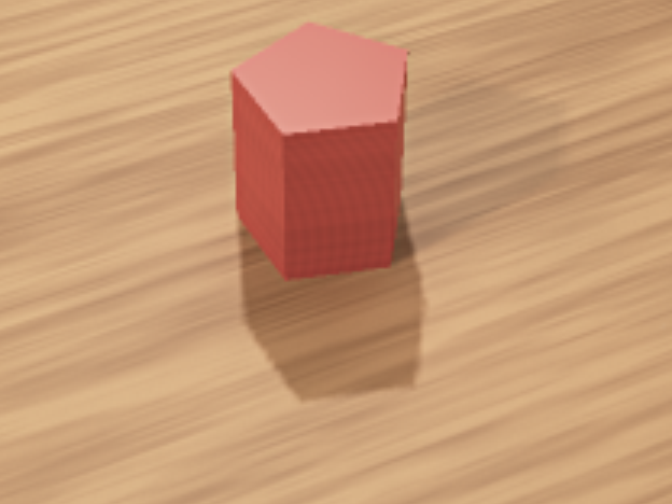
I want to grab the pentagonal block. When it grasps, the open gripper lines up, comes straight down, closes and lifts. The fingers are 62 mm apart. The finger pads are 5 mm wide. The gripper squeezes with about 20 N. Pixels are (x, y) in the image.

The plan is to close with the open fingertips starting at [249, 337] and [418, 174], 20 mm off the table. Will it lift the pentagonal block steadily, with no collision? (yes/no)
no
